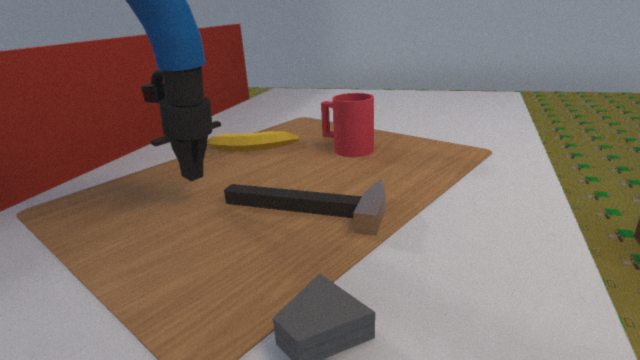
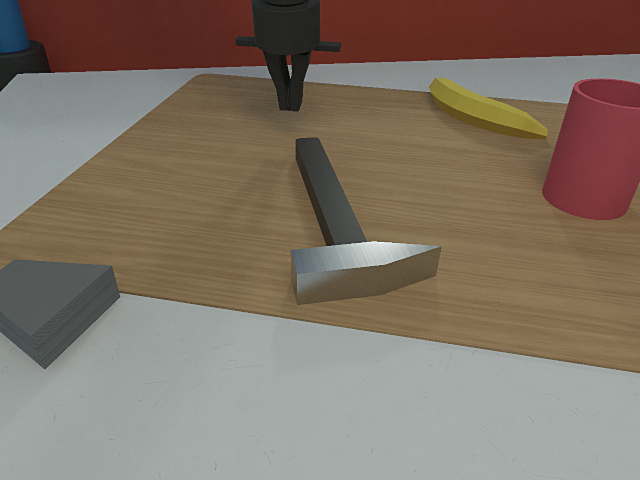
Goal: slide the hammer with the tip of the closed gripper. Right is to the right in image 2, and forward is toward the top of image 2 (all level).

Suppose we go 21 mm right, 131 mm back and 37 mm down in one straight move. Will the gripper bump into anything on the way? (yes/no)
yes
